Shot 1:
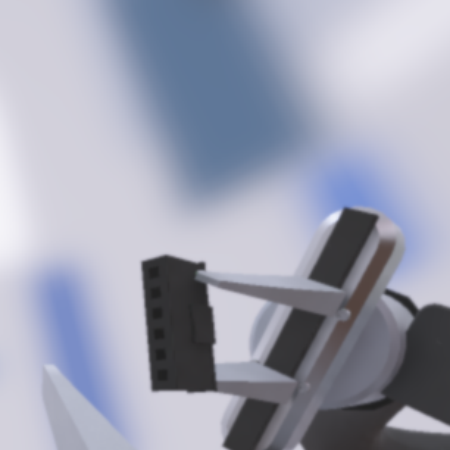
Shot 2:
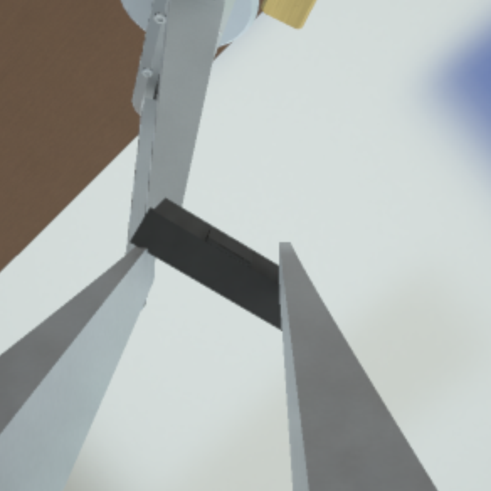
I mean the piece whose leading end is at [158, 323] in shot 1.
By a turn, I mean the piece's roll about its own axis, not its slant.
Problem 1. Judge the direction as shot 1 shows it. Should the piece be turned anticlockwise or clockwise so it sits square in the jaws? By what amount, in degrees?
32° clockwise
